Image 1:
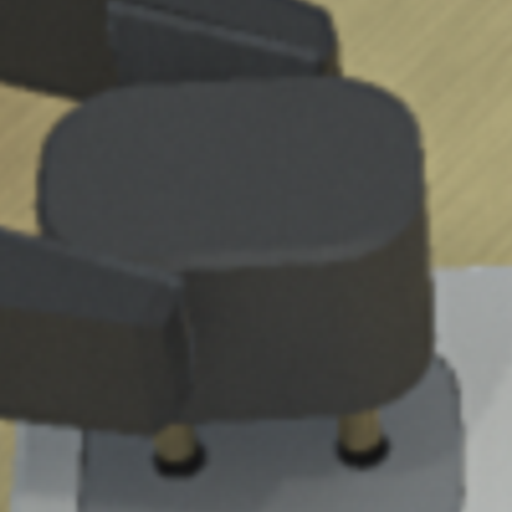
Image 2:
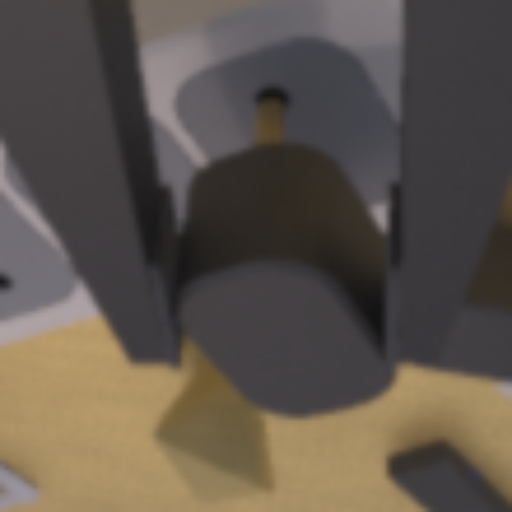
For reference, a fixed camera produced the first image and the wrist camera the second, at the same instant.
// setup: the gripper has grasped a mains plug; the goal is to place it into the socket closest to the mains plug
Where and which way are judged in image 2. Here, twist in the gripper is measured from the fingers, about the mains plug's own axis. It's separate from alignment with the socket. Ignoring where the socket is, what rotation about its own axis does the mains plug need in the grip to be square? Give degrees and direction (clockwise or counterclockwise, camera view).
24° clockwise

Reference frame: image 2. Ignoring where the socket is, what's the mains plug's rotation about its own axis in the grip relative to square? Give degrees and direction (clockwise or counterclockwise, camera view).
24° counterclockwise

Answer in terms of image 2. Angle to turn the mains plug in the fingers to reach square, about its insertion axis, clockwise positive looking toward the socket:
+24°
